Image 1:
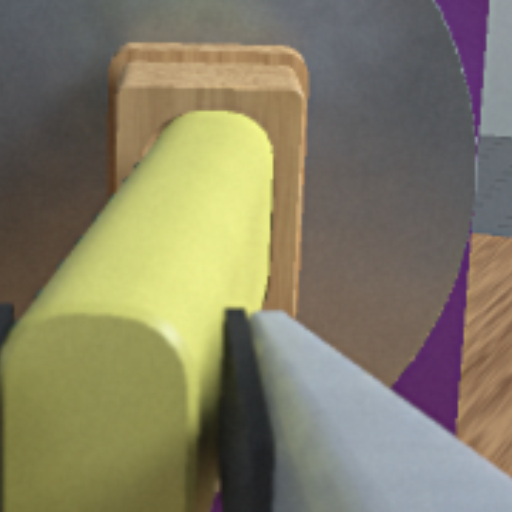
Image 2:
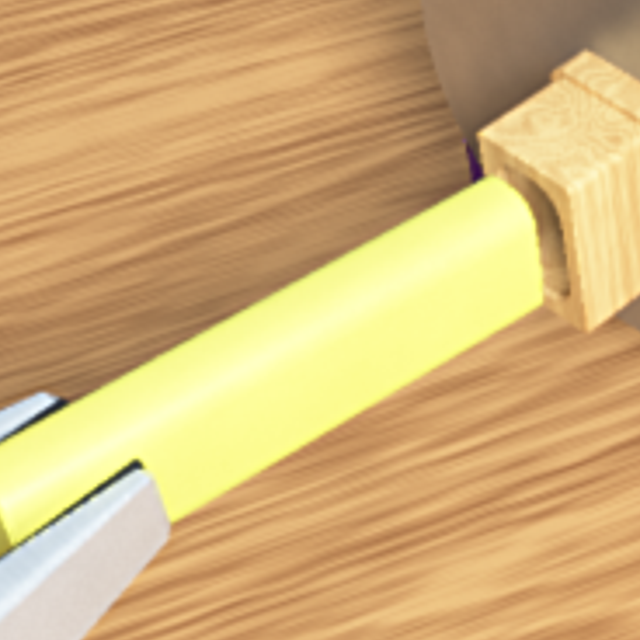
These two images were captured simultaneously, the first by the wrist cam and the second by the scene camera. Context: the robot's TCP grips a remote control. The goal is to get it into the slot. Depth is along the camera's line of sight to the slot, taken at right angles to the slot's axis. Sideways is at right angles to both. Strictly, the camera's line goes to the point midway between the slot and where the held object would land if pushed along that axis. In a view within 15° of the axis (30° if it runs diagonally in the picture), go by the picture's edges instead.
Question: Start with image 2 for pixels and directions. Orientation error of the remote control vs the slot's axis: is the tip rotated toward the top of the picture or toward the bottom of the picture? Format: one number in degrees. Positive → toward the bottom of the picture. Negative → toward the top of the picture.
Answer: +5.5
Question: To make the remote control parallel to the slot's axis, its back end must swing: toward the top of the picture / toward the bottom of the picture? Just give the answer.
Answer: down
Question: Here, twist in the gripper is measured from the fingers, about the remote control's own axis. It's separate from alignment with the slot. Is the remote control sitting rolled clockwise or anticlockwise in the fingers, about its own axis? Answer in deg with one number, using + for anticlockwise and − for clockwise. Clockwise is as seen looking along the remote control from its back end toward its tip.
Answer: -0.1
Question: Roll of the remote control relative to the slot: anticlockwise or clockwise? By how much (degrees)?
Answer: 0.0°
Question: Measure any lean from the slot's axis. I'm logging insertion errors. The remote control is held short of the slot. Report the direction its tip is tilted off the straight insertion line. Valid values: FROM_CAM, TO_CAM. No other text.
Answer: TO_CAM
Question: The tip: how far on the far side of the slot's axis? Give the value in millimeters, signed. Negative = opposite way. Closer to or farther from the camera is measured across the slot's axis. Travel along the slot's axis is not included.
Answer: -2.5
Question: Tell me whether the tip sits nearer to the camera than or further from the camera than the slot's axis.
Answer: nearer
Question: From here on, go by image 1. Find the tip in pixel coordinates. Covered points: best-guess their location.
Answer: (212, 215)
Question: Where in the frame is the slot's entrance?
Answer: (206, 224)
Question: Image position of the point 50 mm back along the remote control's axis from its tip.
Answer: (174, 300)
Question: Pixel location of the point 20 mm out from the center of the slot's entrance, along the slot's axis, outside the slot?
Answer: (207, 258)
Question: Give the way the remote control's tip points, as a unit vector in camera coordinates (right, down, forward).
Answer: [0.14, -0.25, 0.96]
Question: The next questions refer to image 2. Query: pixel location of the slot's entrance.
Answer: (533, 234)
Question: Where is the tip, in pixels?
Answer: (516, 240)
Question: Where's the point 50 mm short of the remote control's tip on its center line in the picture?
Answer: (303, 361)
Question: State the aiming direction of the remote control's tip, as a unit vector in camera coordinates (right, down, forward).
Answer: [0.74, -0.42, 0.52]
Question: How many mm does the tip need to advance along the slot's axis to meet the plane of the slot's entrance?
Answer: 4.9 mm
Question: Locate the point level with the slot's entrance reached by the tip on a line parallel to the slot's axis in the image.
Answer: (534, 227)
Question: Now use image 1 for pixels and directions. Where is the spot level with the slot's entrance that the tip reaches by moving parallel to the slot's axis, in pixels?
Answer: (211, 208)
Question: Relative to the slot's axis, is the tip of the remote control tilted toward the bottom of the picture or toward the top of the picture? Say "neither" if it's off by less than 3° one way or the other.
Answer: neither
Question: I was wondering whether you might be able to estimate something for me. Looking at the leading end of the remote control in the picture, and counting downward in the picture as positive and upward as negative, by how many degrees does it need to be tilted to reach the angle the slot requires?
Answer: -1.5°
